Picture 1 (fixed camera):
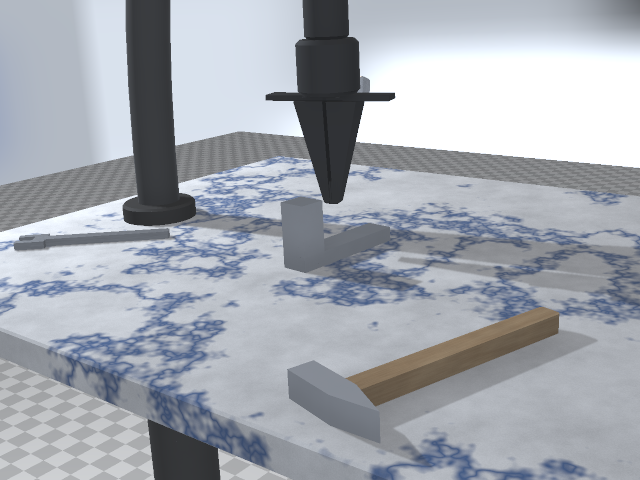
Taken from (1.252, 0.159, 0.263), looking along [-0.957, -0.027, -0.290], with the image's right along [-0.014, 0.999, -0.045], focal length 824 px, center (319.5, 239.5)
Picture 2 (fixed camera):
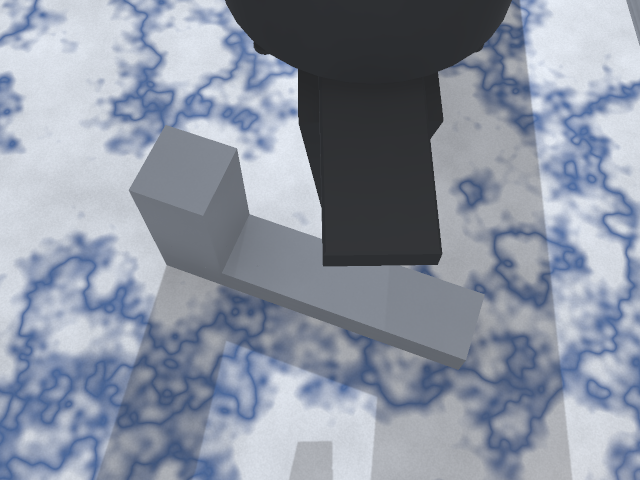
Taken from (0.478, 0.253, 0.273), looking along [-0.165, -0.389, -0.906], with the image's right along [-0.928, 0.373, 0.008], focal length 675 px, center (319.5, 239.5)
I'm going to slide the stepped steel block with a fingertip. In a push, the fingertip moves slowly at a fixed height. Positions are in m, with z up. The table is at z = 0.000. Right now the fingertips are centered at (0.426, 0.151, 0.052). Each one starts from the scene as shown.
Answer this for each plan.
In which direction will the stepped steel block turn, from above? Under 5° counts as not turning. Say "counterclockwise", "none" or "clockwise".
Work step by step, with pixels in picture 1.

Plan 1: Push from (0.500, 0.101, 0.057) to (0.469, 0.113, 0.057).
Center of mass: (324, 238)
Path: (280, 218) to (294, 209)
Looking along the push, its line passes 0.021 m left of the center of mass.
Pushing on the left turns it clockwise.
Answer: clockwise

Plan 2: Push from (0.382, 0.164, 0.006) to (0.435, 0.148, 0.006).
Center of mass: (324, 238)
Path: (346, 232) to (331, 247)
Looking along the push, its line passes 0.001 m left of the center of mass.
The fingertip meets that side 65° from head-on, so it slides along it, and the force ends up left of the center of mass.
That turns it clockwise.
Answer: clockwise

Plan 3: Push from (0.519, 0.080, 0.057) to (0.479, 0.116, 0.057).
Center of mass: (324, 238)
Path: (256, 224) to (296, 212)
Looking along the push, its line passes 0.001 m left of the center of mass.
That leaves almost no lever to turn it.
Answer: none
